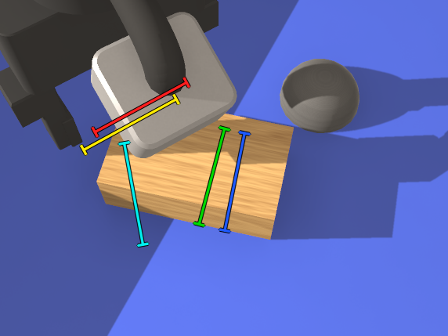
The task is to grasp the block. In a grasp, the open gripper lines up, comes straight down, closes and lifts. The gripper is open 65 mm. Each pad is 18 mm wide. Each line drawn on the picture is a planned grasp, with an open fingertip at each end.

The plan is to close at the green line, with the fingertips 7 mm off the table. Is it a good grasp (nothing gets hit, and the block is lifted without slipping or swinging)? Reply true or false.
true
